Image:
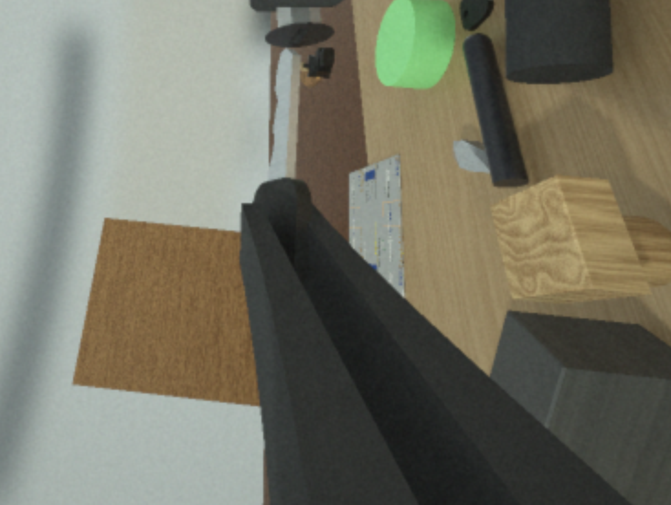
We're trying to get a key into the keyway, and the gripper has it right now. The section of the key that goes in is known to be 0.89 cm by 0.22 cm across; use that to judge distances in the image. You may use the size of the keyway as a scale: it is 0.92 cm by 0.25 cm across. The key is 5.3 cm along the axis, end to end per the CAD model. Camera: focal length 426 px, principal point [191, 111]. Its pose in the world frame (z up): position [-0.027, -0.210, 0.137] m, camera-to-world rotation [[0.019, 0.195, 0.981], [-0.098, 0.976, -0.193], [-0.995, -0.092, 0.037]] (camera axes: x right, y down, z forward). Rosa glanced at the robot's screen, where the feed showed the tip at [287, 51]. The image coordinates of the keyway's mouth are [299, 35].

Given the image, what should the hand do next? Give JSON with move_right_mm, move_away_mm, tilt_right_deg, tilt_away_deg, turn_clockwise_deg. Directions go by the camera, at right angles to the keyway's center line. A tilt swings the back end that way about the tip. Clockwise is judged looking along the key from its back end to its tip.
{"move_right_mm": 2.7, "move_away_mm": -8.7, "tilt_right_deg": 6, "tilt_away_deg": 8, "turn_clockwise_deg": -15}
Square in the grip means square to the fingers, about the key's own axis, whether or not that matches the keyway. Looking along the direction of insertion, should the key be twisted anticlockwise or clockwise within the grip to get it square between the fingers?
anticlockwise
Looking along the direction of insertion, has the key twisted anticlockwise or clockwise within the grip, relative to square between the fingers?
clockwise
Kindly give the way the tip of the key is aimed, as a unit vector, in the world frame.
[0.11, -0.99, -0.02]
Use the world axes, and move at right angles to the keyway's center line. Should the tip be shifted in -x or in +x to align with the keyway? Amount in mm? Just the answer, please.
9.1 mm -x
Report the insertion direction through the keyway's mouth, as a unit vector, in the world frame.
[0.00, -0.99, 0.11]
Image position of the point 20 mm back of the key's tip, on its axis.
[283, 130]
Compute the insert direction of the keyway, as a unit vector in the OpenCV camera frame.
[-0.02, -0.98, 0.20]
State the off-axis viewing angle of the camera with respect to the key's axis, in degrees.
64
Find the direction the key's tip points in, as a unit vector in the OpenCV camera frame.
[0.12, -0.95, 0.30]
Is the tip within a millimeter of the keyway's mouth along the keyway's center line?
yes
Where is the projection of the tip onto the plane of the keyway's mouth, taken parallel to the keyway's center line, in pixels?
[287, 49]
